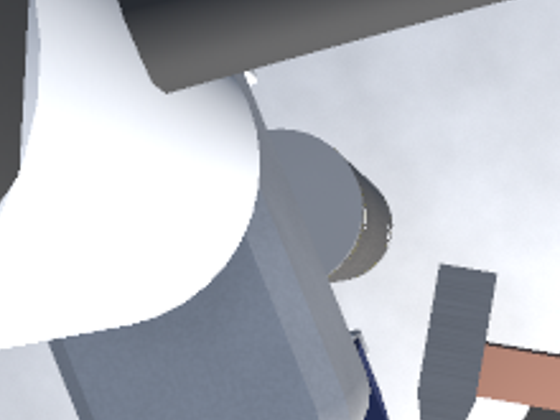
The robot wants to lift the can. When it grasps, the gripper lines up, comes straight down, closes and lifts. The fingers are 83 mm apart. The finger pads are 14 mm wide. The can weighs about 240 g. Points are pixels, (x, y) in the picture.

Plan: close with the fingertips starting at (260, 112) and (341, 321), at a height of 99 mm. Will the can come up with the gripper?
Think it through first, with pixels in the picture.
Way in: clear.
The fingers overlap it by 35 mm from their tips.
Width at the pads: 52 mm
Once gripped, the pads press on it head-on.
Weight: about 240 g
Center of mass: (315, 219), 1 mm horizontally from the middle of where it's gripped
The pads can hold that.
Answer: Yes
